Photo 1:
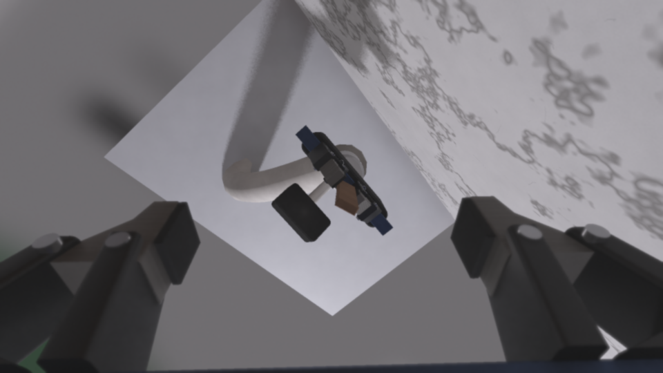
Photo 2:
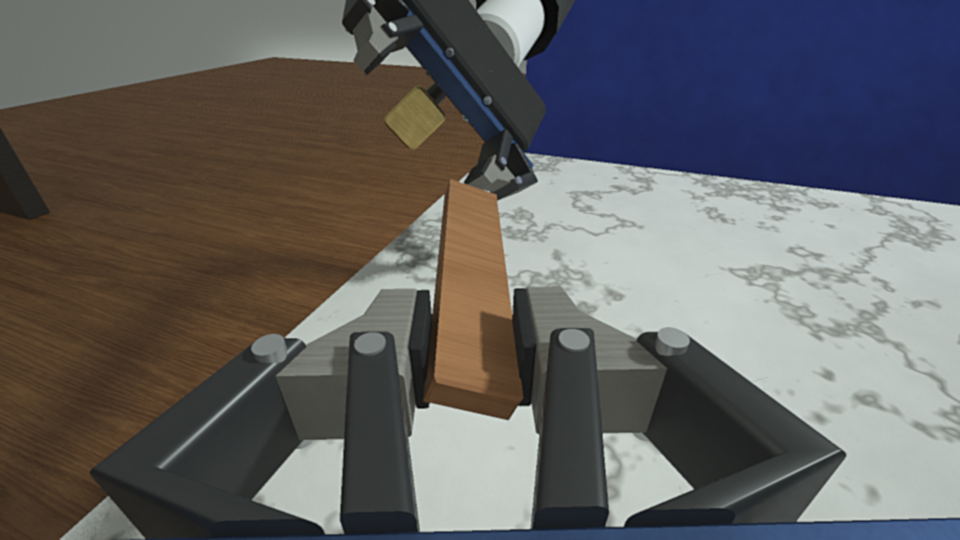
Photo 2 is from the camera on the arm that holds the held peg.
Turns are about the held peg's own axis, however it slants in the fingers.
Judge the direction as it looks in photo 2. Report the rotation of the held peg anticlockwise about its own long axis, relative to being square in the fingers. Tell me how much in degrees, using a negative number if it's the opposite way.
-21
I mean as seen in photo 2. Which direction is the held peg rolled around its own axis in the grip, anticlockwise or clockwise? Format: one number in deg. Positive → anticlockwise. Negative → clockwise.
-21
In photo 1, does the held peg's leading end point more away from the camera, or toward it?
toward
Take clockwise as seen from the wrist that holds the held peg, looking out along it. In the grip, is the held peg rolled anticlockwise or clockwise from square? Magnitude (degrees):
clockwise, 21°
